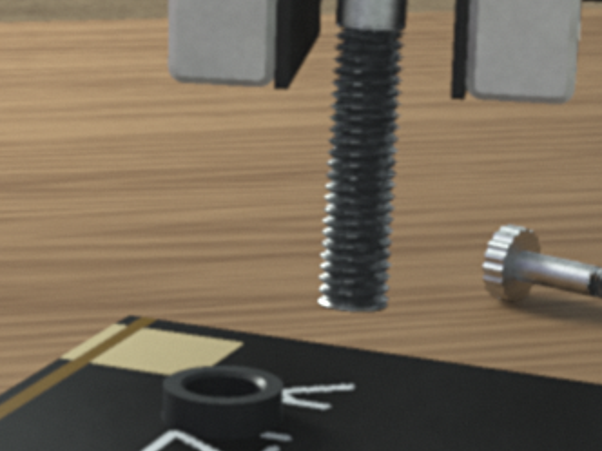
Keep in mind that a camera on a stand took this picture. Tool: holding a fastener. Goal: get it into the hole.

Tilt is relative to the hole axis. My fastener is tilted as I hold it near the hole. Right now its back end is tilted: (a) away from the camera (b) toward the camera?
a
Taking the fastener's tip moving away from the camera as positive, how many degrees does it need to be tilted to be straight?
6°
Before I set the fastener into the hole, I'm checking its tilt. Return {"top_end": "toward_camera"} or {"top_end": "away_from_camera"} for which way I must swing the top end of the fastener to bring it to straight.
{"top_end": "toward_camera"}
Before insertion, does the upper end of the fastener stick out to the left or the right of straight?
right
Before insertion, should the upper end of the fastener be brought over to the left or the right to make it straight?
left
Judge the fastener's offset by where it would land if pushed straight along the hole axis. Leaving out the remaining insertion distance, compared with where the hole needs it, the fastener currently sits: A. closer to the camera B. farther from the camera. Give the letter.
A
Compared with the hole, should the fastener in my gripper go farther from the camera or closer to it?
It should go farther from the camera.
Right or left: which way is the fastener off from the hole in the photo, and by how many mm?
Right, 10.7 mm
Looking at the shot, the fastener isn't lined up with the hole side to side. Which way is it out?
Right
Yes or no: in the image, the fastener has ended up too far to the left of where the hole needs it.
No
